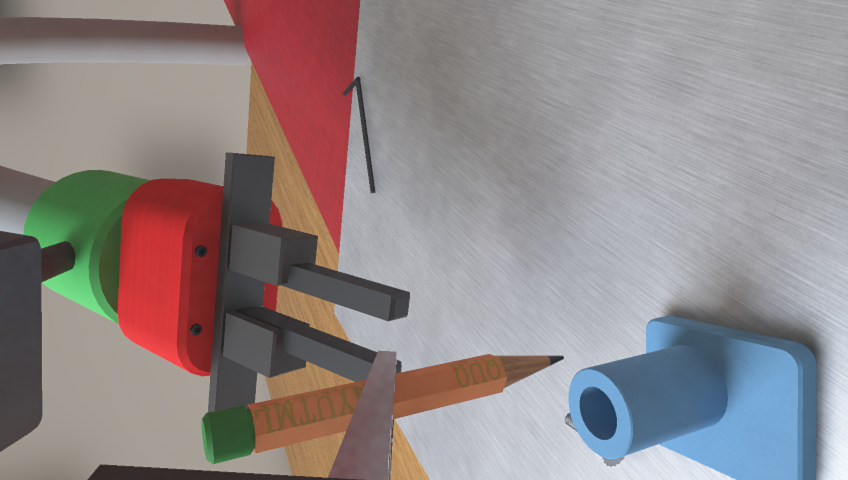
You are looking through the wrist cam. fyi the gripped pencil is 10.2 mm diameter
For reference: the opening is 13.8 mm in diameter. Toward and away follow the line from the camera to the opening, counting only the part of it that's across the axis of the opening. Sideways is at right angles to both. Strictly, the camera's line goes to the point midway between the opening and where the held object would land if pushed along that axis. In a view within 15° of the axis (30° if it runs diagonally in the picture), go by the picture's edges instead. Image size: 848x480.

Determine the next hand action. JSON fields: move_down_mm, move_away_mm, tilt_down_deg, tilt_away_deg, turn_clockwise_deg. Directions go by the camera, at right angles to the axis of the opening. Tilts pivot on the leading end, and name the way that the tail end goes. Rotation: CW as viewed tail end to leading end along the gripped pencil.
{"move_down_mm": 15.9, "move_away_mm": -2.8, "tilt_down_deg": 0, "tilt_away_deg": 0, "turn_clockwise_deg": 0}
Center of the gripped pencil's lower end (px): (562, 357)
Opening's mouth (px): (597, 413)
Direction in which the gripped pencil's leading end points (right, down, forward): [0.89, -0.09, 0.45]
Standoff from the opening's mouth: 3.2 mm
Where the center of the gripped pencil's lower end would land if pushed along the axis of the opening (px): (571, 355)
